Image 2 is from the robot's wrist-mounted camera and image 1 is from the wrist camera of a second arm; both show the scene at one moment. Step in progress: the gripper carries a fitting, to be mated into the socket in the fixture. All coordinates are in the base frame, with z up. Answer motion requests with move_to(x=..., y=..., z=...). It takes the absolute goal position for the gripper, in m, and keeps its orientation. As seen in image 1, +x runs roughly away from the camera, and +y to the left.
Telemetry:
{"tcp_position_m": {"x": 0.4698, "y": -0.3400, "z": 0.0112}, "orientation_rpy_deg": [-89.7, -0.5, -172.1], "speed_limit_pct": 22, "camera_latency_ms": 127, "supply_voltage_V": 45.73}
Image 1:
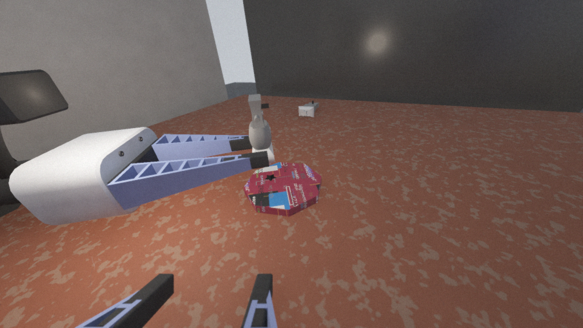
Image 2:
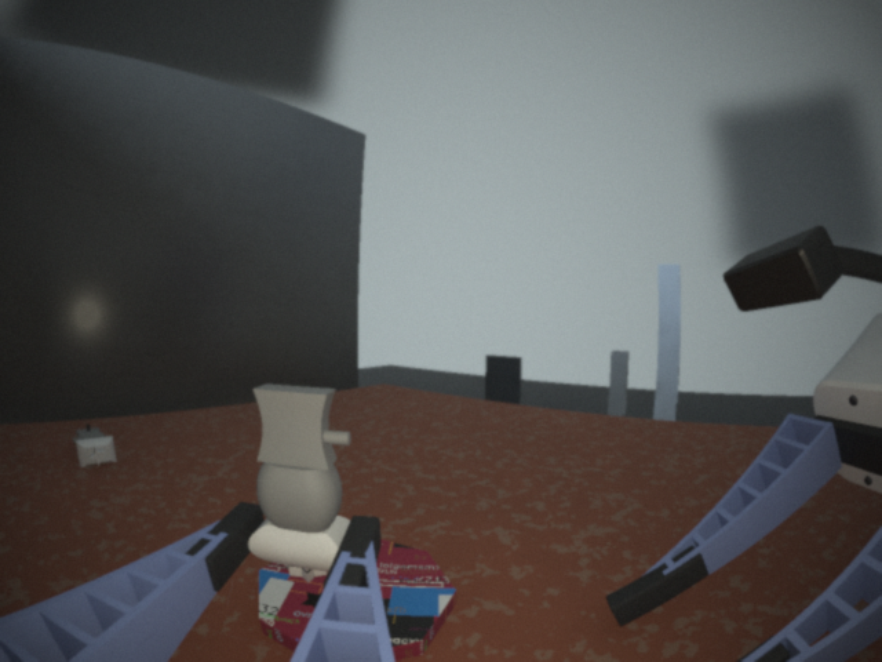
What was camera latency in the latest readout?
127 ms
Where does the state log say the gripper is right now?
{"x": 0.4698, "y": -0.3400, "z": 0.0112}
